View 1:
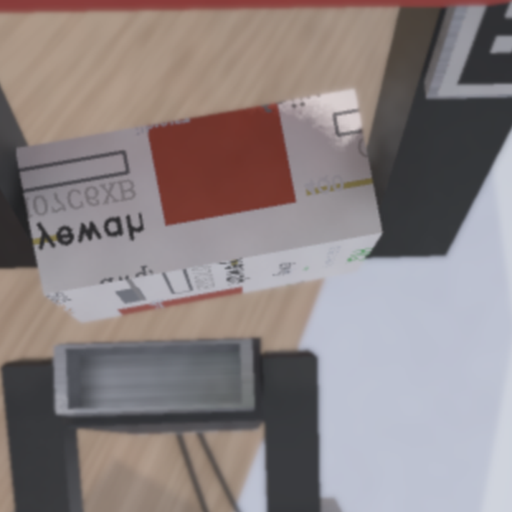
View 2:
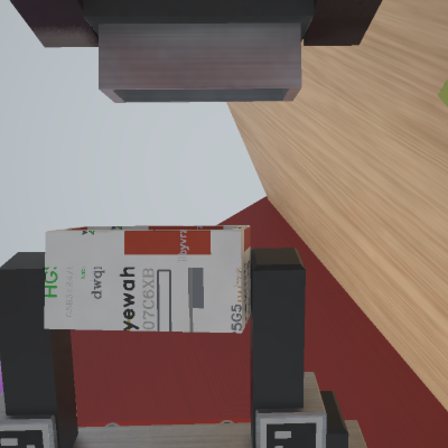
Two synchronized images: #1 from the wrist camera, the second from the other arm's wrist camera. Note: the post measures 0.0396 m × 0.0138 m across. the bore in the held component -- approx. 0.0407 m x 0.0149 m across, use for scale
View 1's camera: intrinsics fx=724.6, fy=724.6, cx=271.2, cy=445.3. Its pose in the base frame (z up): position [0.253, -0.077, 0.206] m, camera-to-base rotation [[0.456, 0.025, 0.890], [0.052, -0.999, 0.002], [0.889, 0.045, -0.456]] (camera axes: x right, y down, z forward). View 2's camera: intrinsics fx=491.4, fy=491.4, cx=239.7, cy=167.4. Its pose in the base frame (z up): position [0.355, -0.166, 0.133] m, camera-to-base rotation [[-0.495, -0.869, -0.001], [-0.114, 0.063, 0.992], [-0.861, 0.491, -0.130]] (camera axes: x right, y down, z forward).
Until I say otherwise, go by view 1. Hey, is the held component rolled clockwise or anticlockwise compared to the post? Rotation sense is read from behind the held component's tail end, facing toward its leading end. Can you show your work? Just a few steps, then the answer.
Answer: Across its leading end, its midline runs from (70, 264) to (345, 213)
Matched to the post, that would run from (68, 242) to (348, 235)
So it's rolled about 9° anticlockwise
Answer: Anticlockwise

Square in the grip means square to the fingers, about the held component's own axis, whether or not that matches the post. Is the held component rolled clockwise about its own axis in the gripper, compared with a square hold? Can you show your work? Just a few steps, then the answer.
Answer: Across its leading end, its midline runs from (70, 264) to (345, 213)
Square in the fingers, that would run from (68, 242) to (348, 235)
So it's rolled about 9° anticlockwise
Answer: No

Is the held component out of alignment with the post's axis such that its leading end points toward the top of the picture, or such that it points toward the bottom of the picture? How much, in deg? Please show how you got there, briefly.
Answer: Leading end at (209, 238)
20 mm back along its center line: (201, 196)
If it were straight, that would be at (201, 196)
The difference has a component of 0.0 px toward the bottom of the picture
At about 7.46 px/mm, that's 0.0 / 7.46 = 0.0 mm
Its tail end leans asin(0.0 / 20) = 0° that way
Answer: 0°

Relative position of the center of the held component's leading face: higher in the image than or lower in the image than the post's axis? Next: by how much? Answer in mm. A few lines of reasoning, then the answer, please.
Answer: Leading end at (209, 238), post at (154, 376)
Gap along the axis ≈ 28.4 mm
Pushed straight on, it lands at (216, 279)
Its miss has a component of 97.3 px toward the top of the picture
Scale that way ≈ 4.99 px/mm
Offset = 97.3 / 4.99 = 19.5 mm
Answer: Higher, 19.5 mm

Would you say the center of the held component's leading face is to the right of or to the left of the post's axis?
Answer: Right

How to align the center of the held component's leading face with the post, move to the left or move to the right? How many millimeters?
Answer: Left, 12.4 mm
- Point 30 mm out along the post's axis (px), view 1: (130, 358)
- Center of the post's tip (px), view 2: (202, 95)
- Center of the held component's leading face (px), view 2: (153, 227)
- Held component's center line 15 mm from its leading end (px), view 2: (153, 290)
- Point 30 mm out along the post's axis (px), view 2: (203, 240)
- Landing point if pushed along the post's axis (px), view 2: (153, 112)
